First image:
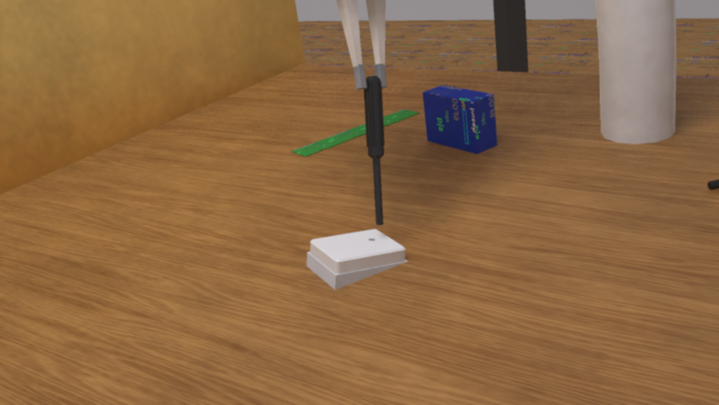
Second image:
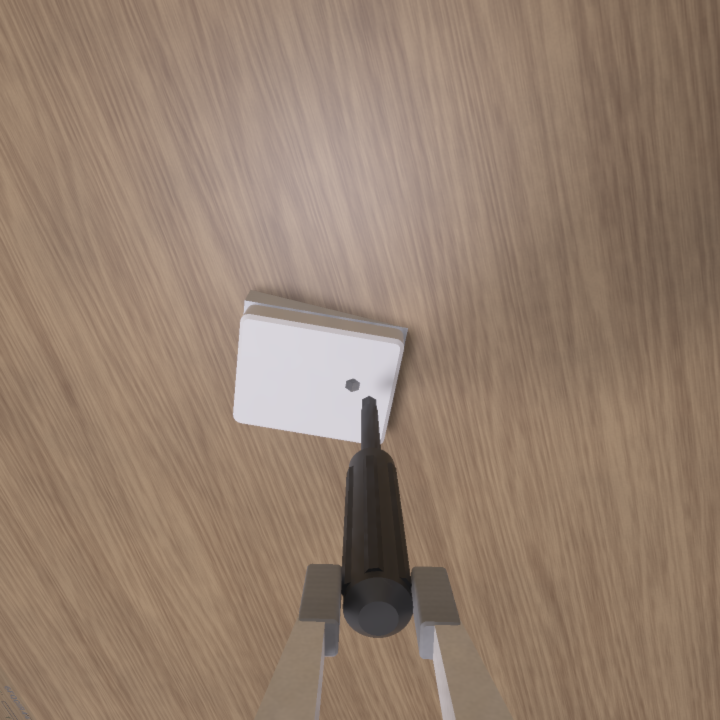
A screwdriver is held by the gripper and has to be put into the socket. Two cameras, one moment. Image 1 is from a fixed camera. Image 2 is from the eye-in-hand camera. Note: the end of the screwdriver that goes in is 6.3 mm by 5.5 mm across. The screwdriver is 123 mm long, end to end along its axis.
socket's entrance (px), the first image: [371, 239]
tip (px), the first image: [379, 224]
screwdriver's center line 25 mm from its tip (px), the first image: [378, 195]
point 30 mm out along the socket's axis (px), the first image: [373, 205]
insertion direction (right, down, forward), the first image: [-0.03, 0.95, 0.31]
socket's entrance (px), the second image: [352, 385]
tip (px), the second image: [369, 402]
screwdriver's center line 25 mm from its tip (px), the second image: [370, 426]
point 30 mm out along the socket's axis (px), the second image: [347, 425]
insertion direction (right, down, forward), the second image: [0.06, -0.45, 0.89]
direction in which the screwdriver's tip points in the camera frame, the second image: [0.01, -0.26, 0.97]
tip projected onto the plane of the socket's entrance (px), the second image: [370, 387]
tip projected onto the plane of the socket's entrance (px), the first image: [379, 238]

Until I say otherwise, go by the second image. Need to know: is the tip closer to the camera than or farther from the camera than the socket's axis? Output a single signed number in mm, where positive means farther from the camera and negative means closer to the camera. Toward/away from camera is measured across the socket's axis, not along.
0

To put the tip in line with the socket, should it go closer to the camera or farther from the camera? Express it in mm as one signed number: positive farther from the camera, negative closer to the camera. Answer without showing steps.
0

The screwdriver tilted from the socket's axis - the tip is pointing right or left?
left

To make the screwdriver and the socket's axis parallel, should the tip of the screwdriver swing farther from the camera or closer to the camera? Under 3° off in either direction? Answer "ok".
closer

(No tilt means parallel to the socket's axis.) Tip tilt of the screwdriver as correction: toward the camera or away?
As correction, the tip should be tilted 12° toward the camera.

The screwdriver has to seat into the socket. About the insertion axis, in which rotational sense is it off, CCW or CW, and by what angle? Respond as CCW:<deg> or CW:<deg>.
CCW:8

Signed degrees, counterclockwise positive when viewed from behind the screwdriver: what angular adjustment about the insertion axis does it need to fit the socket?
-8

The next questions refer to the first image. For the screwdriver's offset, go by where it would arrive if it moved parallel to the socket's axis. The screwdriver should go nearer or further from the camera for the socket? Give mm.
Nearer, 4 mm.

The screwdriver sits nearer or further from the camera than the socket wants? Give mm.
Further, 4 mm.

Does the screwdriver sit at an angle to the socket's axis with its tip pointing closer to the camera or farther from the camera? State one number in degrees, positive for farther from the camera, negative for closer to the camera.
-11

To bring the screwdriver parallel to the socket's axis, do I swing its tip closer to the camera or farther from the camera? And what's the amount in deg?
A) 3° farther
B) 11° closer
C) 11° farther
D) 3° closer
C
